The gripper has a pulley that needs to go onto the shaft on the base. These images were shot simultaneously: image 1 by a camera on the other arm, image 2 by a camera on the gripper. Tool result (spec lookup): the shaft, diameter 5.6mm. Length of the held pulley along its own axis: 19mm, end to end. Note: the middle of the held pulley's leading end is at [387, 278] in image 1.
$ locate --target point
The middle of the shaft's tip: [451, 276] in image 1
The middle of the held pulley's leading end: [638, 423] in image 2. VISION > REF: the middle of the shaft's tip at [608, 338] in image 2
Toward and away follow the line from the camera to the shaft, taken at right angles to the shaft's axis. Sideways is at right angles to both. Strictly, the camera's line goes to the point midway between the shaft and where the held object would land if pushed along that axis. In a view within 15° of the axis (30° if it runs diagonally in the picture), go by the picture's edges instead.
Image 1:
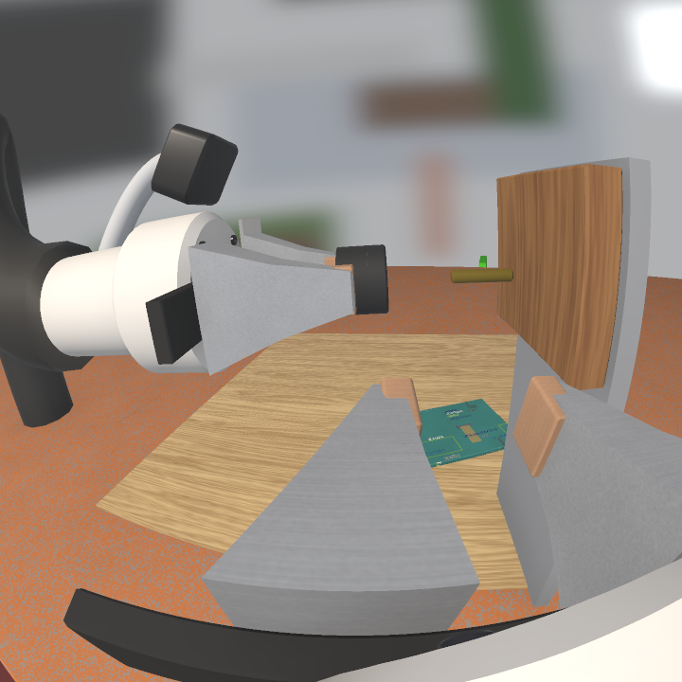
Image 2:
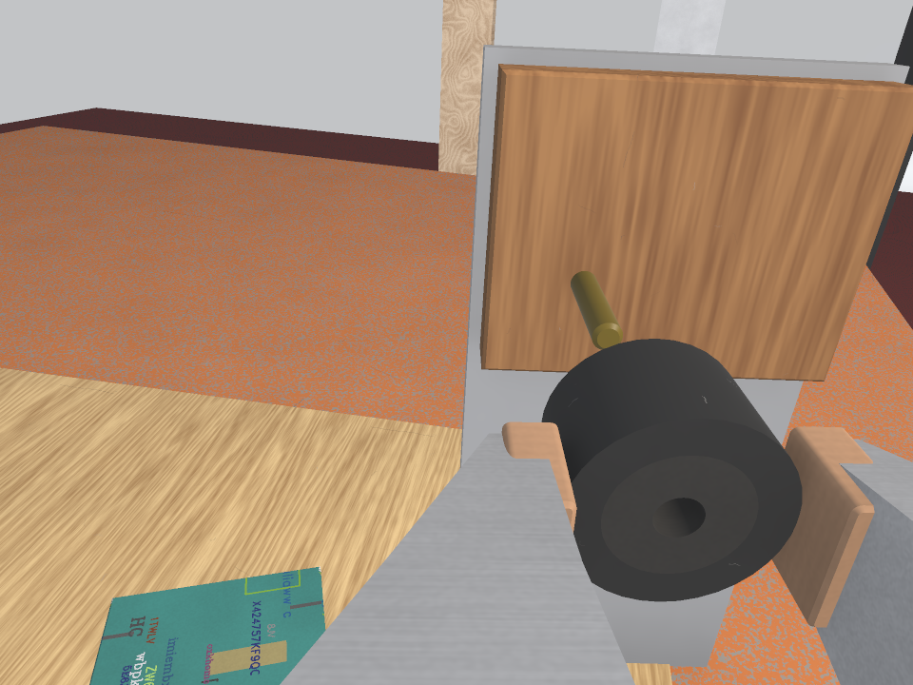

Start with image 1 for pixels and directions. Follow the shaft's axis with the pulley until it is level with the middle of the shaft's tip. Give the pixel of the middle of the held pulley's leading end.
[450, 276]

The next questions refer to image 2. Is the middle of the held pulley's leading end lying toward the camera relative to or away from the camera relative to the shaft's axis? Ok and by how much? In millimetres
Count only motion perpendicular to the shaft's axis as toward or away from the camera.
0.6 mm toward

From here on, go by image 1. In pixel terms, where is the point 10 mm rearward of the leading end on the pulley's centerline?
[362, 280]

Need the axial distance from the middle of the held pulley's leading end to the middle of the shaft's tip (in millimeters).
26.1

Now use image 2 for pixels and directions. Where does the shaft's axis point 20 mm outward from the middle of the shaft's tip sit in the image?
[635, 400]

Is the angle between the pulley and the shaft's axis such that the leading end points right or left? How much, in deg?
0 degrees

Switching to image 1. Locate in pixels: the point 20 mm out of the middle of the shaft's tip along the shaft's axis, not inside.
[402, 278]

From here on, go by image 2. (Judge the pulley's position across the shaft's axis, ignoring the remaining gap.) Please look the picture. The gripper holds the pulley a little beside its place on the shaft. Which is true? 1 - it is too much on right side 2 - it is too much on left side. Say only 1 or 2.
2

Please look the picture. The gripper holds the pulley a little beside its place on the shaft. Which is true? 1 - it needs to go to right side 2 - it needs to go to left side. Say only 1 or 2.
1

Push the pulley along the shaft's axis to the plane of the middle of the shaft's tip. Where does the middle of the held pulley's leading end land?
[602, 338]

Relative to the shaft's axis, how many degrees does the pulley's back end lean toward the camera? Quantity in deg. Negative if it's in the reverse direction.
0
